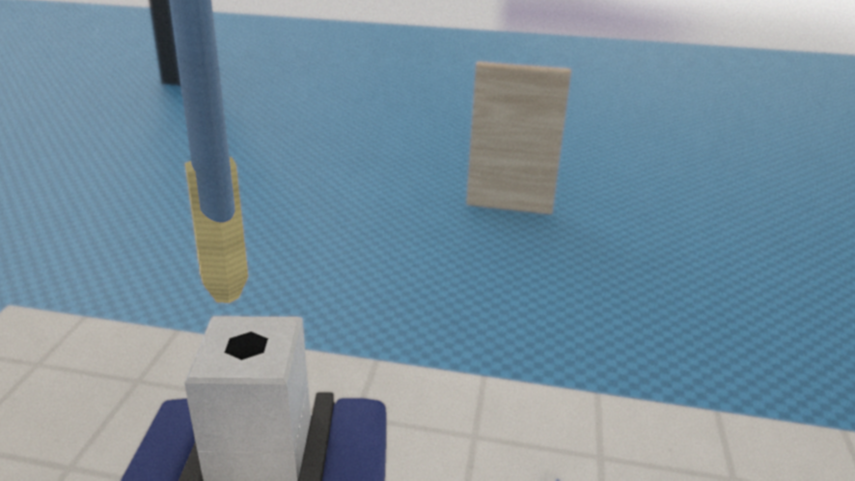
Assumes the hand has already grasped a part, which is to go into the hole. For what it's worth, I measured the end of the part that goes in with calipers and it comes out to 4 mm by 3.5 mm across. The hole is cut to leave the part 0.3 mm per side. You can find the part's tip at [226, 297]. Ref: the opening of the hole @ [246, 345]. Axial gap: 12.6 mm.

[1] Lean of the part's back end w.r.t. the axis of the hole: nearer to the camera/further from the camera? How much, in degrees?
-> 5° further

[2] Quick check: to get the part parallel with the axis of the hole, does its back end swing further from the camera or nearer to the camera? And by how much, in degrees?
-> 5° nearer

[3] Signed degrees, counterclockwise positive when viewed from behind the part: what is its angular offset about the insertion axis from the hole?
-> +23

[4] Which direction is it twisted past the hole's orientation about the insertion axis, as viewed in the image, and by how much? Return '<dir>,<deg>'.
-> counterclockwise,23

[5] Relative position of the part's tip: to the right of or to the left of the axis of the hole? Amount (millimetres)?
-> 1.1 mm left

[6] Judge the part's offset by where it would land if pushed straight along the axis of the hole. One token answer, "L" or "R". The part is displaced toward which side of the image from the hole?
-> L

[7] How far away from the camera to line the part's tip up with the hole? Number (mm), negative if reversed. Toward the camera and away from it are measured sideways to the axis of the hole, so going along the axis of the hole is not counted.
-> +9.6

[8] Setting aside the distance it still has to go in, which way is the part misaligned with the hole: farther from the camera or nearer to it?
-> Nearer

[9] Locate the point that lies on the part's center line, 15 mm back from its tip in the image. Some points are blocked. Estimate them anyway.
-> [204, 115]

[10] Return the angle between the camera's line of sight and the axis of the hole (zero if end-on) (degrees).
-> 52

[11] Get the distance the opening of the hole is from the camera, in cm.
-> 7.5 cm

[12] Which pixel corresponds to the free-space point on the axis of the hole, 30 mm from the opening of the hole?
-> [205, 50]

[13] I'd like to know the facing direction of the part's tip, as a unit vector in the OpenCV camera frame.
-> [0.01, 0.92, 0.40]

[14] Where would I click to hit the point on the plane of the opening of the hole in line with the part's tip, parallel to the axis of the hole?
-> [244, 413]
